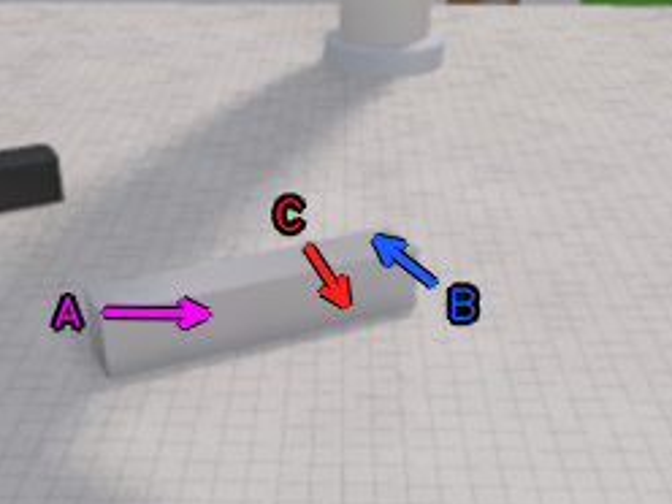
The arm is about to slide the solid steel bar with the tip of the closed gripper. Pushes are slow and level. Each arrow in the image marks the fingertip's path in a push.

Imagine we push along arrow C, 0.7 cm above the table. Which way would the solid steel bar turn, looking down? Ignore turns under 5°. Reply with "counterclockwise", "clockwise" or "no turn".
clockwise
